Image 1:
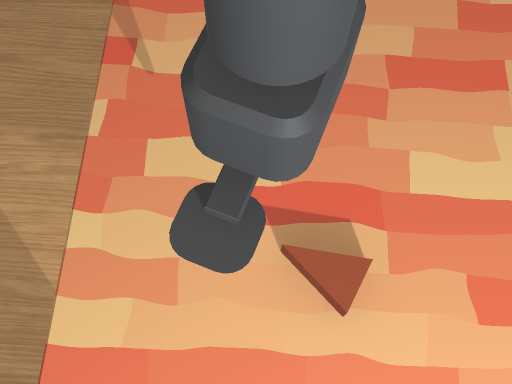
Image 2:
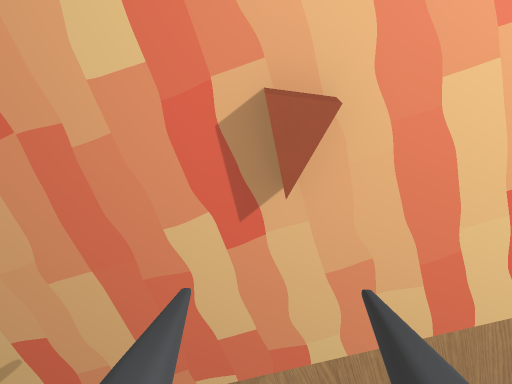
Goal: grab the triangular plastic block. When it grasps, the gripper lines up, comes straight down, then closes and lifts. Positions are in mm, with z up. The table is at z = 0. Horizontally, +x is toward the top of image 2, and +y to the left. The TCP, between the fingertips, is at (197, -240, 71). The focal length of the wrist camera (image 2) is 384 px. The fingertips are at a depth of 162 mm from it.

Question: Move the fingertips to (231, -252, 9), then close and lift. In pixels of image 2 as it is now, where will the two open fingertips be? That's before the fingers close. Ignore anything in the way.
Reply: (227, 164) and (361, 165)

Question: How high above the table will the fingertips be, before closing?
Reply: 9 mm

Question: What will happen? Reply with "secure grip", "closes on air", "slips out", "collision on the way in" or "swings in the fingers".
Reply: secure grip
